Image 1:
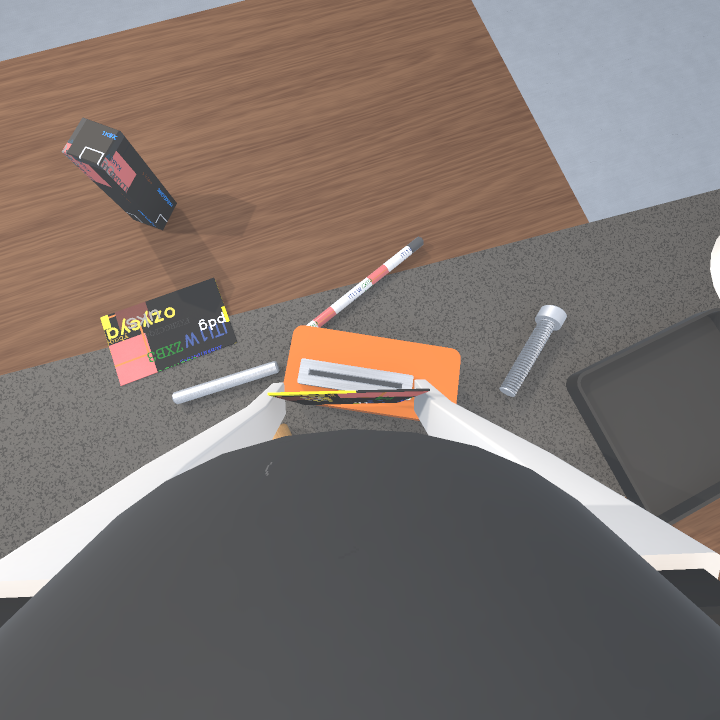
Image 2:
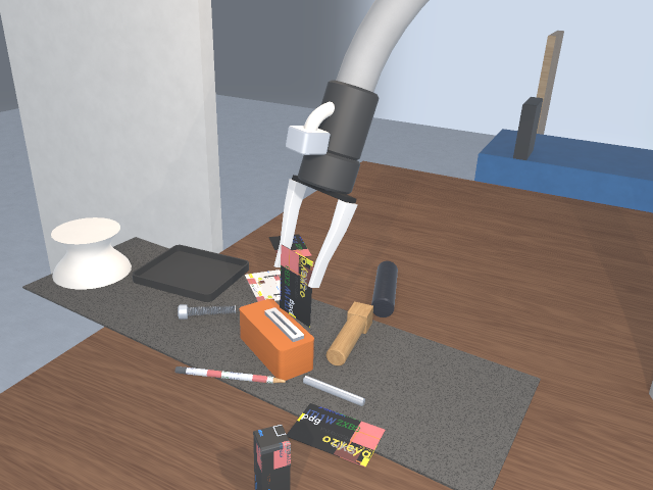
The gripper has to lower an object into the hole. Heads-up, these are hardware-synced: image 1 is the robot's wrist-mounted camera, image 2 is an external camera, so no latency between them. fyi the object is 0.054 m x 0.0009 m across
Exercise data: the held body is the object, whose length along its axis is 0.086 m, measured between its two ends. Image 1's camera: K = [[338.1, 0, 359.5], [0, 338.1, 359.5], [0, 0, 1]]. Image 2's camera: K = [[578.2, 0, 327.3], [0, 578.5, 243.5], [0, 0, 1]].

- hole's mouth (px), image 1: (355, 379)
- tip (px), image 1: (352, 403)
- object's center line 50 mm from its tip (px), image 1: (350, 398)
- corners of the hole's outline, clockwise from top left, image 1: (309, 369), (402, 383), (401, 388), (308, 374)
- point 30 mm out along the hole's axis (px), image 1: (357, 372)
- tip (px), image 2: (294, 317)
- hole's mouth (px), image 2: (283, 322)
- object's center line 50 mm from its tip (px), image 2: (295, 280)
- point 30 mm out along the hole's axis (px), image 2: (283, 300)
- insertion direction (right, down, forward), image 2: [-0.03, 0.90, 0.43]
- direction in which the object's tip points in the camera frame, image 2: [-0.06, 0.89, 0.45]
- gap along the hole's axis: 2.1 mm
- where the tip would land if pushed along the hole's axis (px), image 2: (294, 318)
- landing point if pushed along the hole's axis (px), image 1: (352, 403)
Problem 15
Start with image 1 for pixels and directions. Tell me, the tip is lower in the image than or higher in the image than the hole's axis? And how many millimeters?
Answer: lower, 14.4 mm
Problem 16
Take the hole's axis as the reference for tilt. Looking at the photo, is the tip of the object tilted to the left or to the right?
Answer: To the right.
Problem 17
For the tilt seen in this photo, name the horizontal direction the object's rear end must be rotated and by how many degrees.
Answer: Right, 2°
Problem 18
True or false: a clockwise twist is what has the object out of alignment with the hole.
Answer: False
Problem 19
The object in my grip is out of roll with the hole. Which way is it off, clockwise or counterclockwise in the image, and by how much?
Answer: Counterclockwise, by 10°.
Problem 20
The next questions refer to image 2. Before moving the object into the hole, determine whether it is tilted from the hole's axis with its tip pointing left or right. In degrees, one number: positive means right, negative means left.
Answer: -1
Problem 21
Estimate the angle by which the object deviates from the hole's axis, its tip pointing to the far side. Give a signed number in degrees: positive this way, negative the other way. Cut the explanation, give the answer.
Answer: 1
